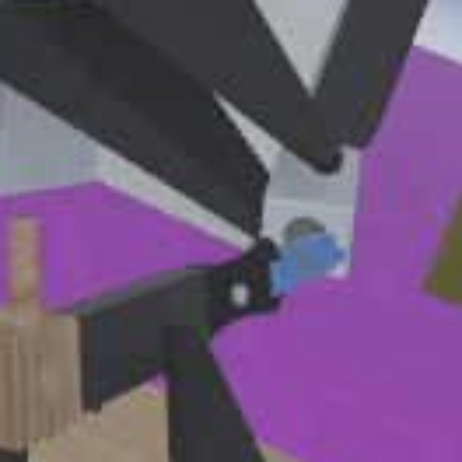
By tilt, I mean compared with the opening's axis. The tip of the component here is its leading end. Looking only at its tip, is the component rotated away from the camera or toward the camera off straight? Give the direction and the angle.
Away from the camera, 10°

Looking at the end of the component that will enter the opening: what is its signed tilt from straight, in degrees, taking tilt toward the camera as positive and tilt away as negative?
-10°

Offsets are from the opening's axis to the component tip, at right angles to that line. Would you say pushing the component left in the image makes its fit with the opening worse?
No

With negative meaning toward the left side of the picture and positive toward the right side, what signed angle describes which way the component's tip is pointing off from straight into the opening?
+21°

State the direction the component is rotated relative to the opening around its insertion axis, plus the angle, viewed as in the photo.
counterclockwise, 12°

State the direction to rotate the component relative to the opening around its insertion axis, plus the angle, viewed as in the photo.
clockwise, 12°
